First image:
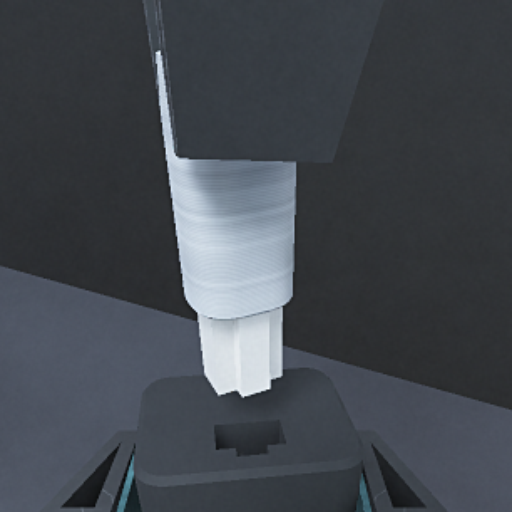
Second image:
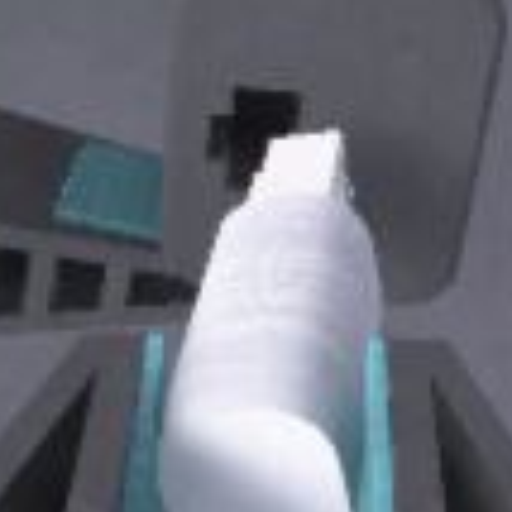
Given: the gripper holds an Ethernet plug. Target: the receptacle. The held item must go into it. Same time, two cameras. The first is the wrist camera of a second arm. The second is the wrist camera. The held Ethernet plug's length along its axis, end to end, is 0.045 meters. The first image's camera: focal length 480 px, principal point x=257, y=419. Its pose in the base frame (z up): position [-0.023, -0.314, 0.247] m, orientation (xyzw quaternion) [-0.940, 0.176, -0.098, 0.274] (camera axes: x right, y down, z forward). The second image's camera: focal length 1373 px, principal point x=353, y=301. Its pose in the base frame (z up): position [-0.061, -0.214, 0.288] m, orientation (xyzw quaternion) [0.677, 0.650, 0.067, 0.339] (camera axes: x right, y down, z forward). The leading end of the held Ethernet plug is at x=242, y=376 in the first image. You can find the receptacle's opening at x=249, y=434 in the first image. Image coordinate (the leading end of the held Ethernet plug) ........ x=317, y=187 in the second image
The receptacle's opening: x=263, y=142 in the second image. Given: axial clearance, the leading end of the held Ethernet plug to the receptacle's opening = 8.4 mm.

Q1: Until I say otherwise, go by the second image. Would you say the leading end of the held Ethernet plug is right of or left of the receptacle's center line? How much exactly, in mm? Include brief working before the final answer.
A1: Tip at x=317, y=187, receptacle at x=263, y=142
Gap along the axis ≈ 8.4 mm
Pushed straight in, it lands at x=318, y=145
Its miss has a component of 55.1 px right
Scale that way ≈ 9.87 px/mm
Offset = 55.1 / 9.87 = 5.6 mm
=> 5.6 mm right
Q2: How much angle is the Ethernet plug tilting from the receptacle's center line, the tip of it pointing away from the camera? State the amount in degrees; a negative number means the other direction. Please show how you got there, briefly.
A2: If it were straight, the Ethernet plug would be seen about 31° from end-on
It's seen about 29° from end-on
Its tail end leans 31 - 29 = 2° toward the camera, so its tip points away from the camera
=> +2
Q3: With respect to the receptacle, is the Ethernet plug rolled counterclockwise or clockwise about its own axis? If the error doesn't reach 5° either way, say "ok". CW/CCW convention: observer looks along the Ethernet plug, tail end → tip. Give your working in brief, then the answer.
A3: Across its tip, its midline runs from x=273, y=193 to x=362, y=182
Matched to the receptacle, that would run from x=272, y=181 to x=362, y=194
So it's rolled about 17° counterclockwise
=> counterclockwise
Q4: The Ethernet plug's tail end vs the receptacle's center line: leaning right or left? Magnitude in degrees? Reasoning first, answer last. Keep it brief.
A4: Tip at x=317, y=187
30 mm back along its center line: x=279, y=370
If it were straight, that would be at x=315, y=383
The difference has a component of 36.6 px left
At about 12.74 px/mm, that's 36.6 / 12.74 = 2.9 mm
Its tail end leans asin(2.9 / 30) = 6° that way, so its tip points right
=> 6° left
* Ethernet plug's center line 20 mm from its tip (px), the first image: x=237, y=264
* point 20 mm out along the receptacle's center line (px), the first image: x=246, y=327
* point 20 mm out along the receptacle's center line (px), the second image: x=254, y=251
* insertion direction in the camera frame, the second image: [-0.01, -0.58, 0.81]
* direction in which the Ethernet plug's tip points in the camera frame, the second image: [0.08, -0.55, 0.83]
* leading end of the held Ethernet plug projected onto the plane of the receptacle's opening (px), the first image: x=244, y=415
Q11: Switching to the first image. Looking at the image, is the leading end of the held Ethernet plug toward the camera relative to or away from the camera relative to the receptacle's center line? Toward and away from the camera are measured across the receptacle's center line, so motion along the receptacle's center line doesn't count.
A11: away
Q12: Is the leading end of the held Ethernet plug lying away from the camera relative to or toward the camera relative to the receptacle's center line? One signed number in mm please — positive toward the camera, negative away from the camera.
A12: -5.5
